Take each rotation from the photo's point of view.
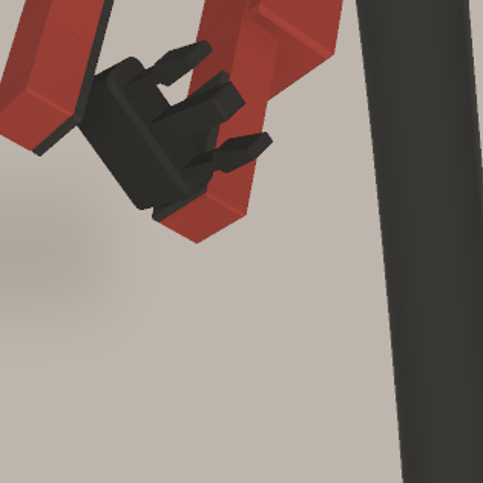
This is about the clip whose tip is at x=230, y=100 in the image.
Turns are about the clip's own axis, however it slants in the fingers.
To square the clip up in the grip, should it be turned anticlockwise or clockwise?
anticlockwise
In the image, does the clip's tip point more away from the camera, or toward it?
toward
